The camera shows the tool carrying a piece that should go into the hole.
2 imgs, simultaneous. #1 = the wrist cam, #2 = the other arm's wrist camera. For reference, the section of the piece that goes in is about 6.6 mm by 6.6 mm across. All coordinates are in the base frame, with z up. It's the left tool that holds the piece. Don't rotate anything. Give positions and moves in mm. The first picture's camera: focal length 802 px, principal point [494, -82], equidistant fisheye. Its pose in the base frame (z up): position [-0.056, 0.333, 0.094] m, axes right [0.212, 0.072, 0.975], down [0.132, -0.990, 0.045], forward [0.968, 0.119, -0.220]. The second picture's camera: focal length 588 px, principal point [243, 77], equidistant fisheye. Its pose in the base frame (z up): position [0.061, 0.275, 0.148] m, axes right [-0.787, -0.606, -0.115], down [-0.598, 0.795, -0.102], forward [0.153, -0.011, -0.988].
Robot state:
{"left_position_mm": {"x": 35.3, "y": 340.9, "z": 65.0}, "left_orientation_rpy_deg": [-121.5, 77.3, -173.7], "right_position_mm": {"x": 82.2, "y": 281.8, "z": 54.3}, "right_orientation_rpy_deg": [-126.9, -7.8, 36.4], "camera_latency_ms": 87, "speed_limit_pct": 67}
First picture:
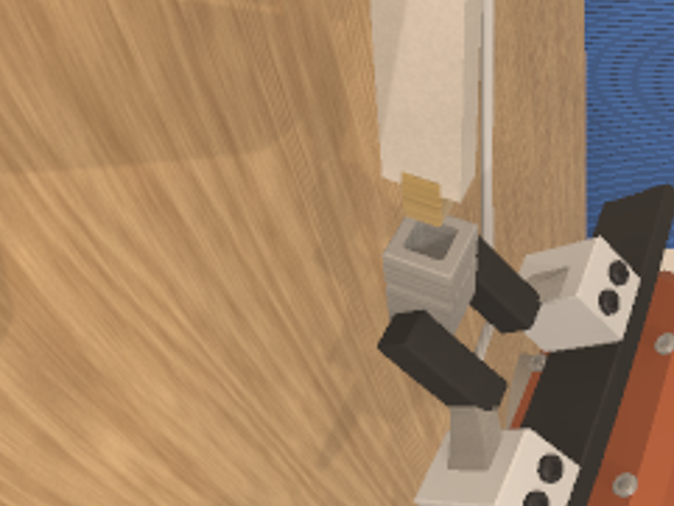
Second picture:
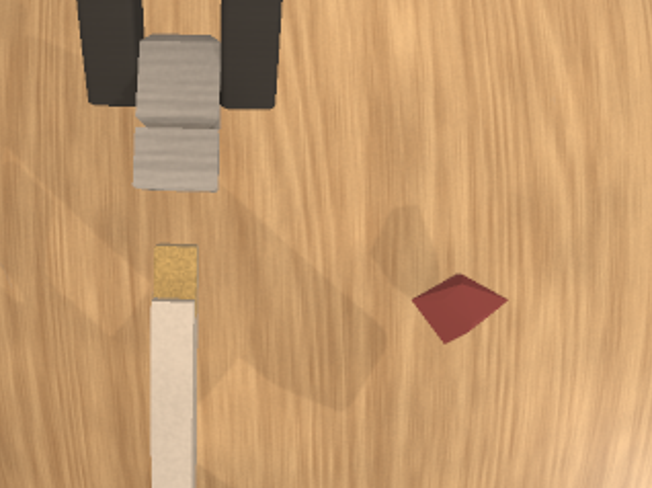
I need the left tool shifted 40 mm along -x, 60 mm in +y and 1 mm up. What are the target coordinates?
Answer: {"x": -4.7, "y": 400.9, "z": 66.0}

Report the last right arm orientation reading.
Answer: [-126.9, -7.8, 36.4]
